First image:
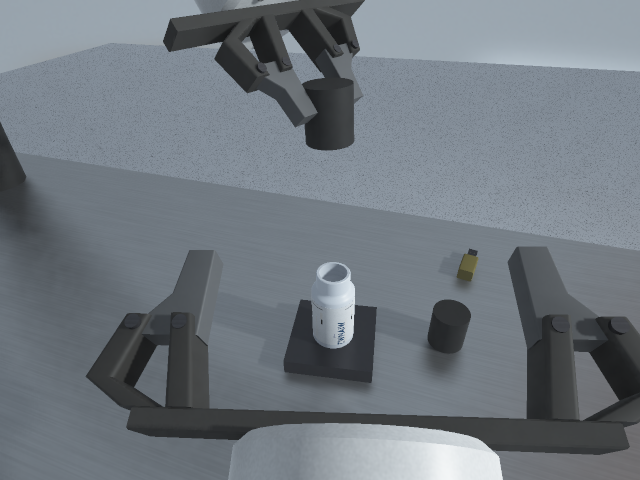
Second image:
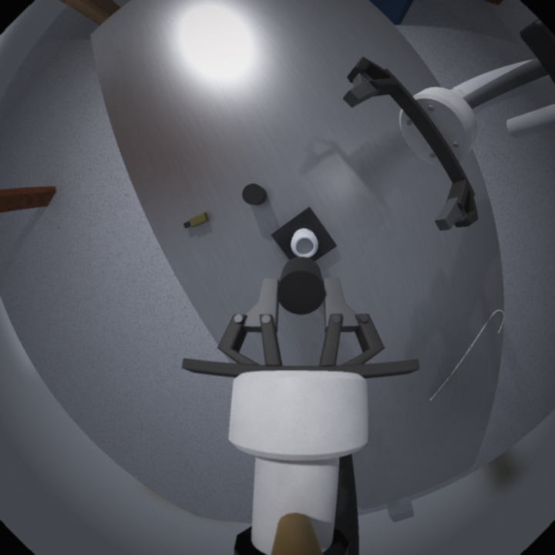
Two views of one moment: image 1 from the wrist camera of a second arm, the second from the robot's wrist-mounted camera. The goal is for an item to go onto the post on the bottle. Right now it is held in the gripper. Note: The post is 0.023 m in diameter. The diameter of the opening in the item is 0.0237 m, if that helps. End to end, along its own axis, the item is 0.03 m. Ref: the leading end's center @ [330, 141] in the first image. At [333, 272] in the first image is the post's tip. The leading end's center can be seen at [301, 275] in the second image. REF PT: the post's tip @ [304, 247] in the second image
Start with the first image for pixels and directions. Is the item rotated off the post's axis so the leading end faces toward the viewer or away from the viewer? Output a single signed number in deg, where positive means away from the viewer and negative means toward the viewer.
-3
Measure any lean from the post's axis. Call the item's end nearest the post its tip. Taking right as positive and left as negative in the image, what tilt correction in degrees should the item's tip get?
-2°
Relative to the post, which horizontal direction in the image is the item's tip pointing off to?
Right
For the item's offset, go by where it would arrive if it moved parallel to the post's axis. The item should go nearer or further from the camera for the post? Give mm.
Nearer, 7 mm.
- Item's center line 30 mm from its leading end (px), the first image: [327, 84]
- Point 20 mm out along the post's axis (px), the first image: [333, 248]
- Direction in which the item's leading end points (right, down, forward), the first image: [0.06, 0.83, 0.56]
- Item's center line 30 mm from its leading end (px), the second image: [300, 293]
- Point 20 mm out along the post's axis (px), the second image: [305, 250]
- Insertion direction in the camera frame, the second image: [0.10, -0.28, 0.95]
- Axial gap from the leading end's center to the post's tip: 88 mm
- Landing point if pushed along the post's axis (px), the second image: [301, 252]
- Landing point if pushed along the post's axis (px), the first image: [330, 266]
